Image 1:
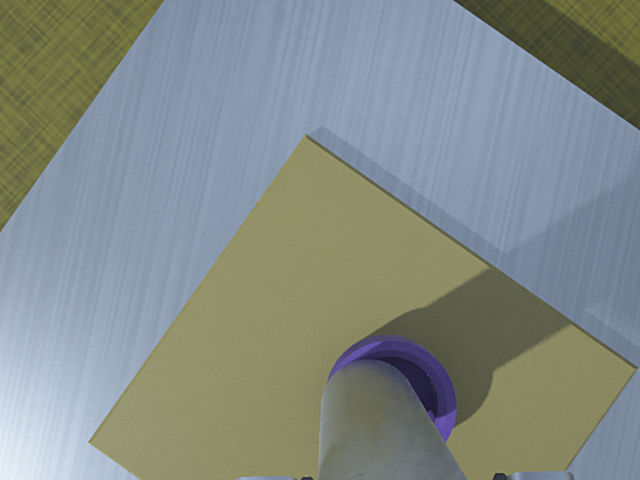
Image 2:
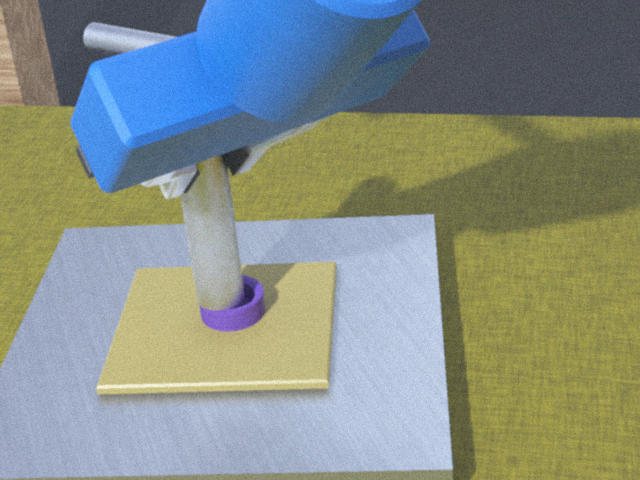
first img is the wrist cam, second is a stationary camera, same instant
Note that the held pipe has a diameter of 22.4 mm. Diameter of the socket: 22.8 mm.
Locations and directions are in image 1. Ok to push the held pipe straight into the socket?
Not yet. Shift the held pipe 5.2 mm right. Then slide it straight in.
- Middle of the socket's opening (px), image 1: [390, 406]
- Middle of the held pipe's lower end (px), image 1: [368, 406]
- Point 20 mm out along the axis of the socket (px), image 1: [399, 428]
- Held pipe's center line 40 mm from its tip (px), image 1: [381, 458]
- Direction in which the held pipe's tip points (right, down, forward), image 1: [0.01, 0.01, 1.00]
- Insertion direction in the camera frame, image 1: [0.01, 0.01, 1.00]
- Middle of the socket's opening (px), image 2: [230, 292]
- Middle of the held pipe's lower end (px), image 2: [220, 296]
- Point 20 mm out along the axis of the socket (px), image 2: [225, 257]
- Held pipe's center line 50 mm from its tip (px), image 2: [207, 204]
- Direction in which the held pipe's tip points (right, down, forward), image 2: [0.07, 0.85, 0.52]
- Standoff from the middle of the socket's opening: 0.1 mm
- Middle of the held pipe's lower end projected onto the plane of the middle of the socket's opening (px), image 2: [220, 296]
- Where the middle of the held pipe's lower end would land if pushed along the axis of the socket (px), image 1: [368, 406]
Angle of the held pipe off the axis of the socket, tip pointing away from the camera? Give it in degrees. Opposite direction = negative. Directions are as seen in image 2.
0
